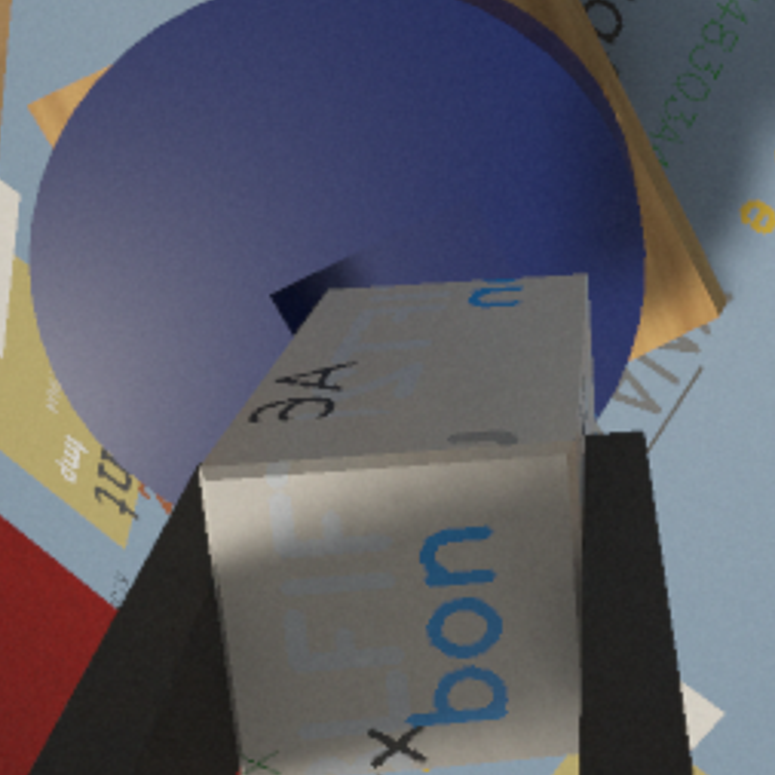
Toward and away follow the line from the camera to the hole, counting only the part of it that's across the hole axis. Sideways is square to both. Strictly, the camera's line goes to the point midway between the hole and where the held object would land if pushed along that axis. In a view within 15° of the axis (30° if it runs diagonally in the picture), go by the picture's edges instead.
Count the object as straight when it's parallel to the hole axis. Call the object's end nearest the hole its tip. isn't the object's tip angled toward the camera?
yes
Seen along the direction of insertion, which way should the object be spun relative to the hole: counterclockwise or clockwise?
It should be spun counterclockwise.
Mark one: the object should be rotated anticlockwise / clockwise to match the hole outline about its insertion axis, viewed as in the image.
anticlockwise
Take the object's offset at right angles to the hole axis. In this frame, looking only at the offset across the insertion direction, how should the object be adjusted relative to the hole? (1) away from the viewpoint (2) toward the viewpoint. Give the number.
1
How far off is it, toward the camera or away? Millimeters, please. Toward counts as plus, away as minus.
+10 mm
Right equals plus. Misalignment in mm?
9 mm
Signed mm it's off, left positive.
-9 mm
